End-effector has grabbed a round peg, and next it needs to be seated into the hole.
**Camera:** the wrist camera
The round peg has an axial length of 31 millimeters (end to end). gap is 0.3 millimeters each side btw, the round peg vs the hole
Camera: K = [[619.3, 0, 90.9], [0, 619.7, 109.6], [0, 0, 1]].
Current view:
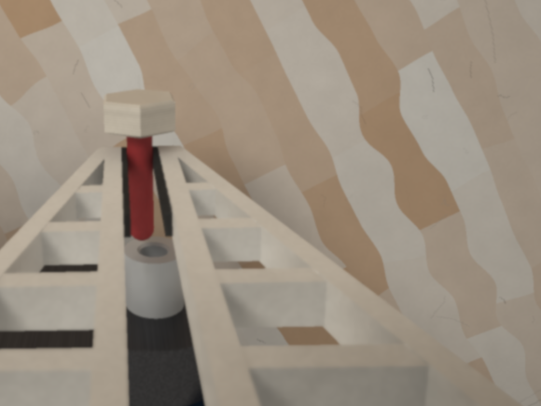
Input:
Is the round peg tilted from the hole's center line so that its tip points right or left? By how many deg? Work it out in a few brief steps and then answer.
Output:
Tip at (141, 239)
30 mm back along its center line: (138, 100)
If it were straight, that would be at (138, 100)
The difference has a component of 0.0 px right
At about 5.04 px/mm, that's 0.0 / 5.04 = 0.0 mm
Its tail end leans asin(0.0 / 30) = 0° that way
Final answer: 0 degrees
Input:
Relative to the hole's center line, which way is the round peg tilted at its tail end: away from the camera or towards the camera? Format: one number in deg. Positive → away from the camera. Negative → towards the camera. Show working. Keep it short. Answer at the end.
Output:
If it were straight, the round peg would be seen about 65° from end-on
It's seen about 65° from end-on
Its tail end leans 65 - 65 = 0°
Final answer: 0
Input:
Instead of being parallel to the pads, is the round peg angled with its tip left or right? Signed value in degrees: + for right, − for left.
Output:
0
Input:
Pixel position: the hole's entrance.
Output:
(153, 249)
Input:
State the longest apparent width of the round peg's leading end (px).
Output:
11 px
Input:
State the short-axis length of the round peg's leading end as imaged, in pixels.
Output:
5 px
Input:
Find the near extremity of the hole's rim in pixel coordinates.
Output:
(153, 256)
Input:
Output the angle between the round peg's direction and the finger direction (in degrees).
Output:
90 degrees
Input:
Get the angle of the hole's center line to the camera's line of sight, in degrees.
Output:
64 degrees
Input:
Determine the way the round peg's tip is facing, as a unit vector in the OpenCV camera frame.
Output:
[0.04, 0.97, 0.23]
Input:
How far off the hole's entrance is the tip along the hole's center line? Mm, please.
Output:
2.2 mm
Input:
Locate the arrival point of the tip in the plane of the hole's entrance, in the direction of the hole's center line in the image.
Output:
(142, 248)
